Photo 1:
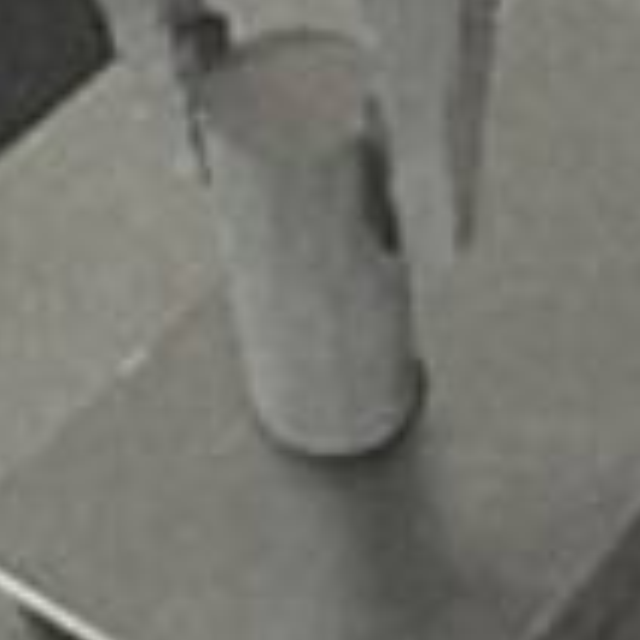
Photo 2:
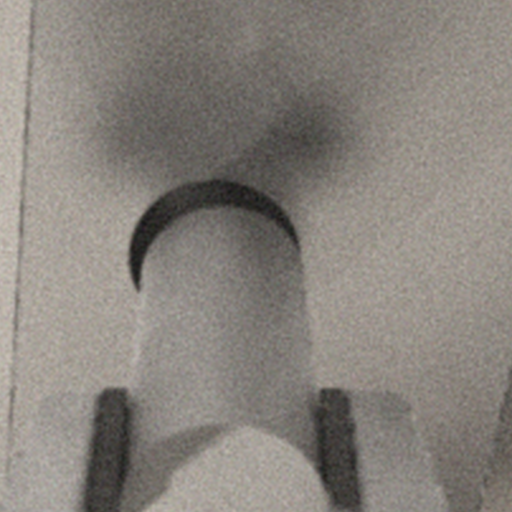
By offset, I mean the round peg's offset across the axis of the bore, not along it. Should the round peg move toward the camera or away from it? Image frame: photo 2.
toward

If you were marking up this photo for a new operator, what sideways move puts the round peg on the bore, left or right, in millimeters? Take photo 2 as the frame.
Left, 1.0 mm
